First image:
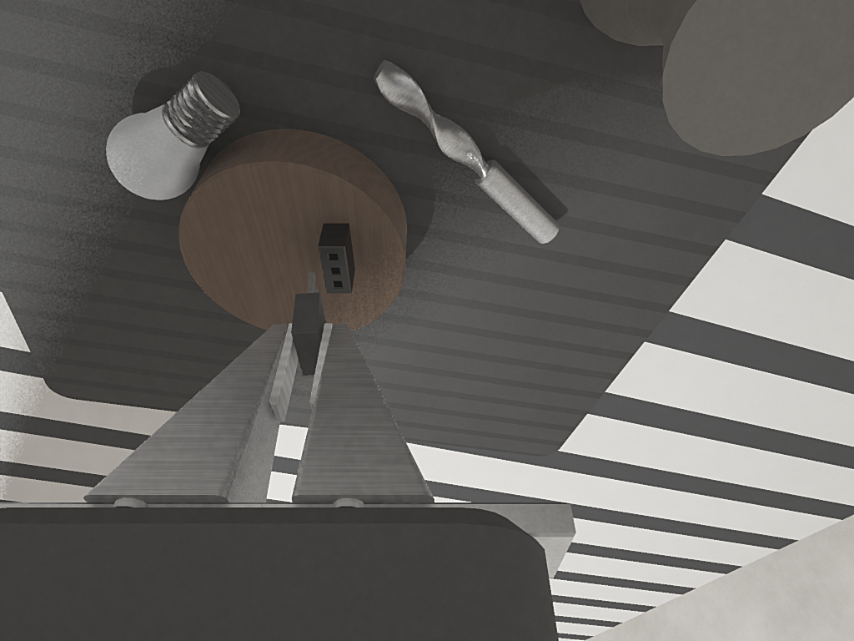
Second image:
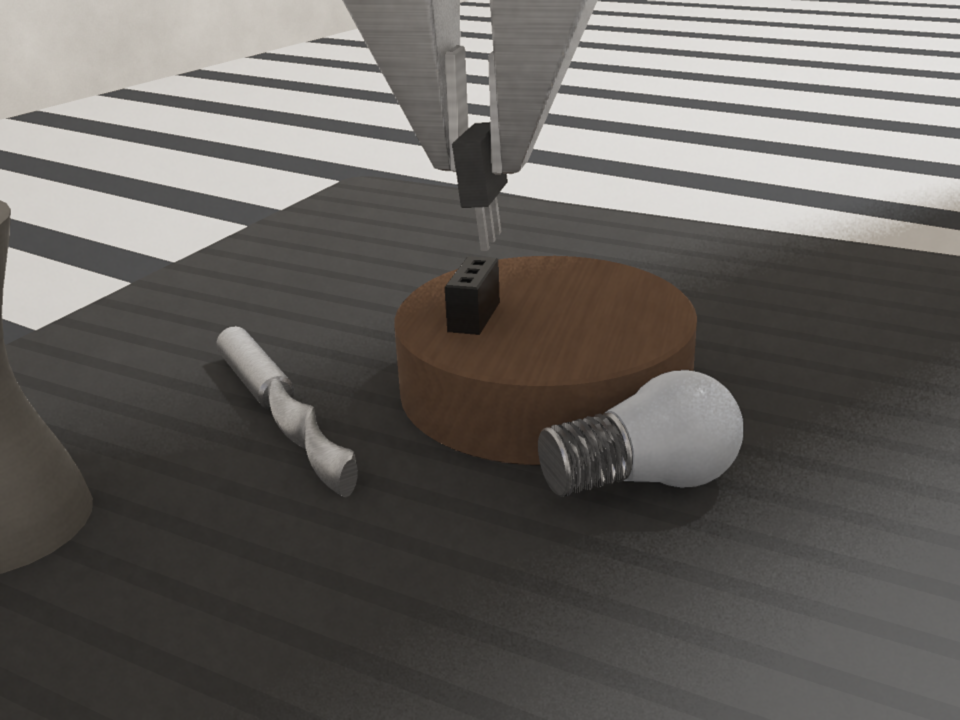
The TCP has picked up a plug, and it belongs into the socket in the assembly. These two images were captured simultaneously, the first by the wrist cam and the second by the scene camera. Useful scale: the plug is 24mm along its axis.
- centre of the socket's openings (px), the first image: [335, 271]
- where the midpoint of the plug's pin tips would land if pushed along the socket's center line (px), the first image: [318, 271]
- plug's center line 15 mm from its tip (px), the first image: [311, 327]
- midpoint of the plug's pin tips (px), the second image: [491, 241]
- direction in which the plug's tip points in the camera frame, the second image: [0.13, 0.89, 0.44]

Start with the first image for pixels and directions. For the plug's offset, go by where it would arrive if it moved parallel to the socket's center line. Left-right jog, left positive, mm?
-5 mm
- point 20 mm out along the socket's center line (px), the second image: [468, 184]
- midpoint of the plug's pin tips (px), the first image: [314, 288]
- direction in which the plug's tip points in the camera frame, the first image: [-0.10, -0.72, 0.69]
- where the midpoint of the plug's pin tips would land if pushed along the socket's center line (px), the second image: [492, 272]
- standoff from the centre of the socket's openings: 7 mm

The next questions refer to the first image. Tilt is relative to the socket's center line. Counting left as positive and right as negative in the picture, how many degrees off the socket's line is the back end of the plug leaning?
-5.4°

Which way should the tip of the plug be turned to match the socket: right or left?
Right

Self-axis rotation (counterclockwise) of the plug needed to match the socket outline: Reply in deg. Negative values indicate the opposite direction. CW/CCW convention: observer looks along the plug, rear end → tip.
0.0
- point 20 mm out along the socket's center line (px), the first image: [325, 321]
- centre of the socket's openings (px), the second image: [472, 271]

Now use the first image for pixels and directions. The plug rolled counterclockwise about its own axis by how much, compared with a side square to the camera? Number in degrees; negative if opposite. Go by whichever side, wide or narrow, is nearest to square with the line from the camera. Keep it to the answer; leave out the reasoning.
11.9
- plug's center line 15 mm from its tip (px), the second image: [482, 174]
